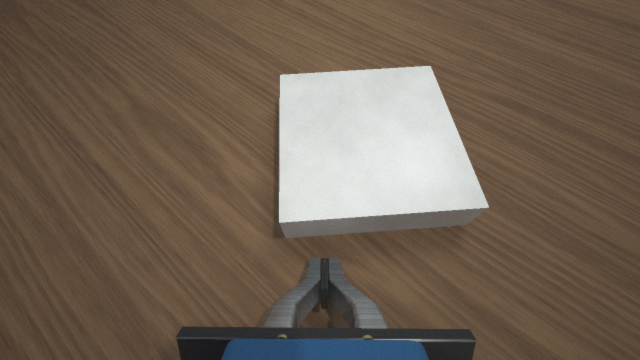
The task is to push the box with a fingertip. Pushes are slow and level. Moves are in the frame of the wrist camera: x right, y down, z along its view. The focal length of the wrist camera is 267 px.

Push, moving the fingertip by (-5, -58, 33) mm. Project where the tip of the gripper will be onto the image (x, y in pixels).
(318, 176)

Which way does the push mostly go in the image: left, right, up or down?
up

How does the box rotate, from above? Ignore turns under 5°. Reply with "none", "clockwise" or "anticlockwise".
clockwise
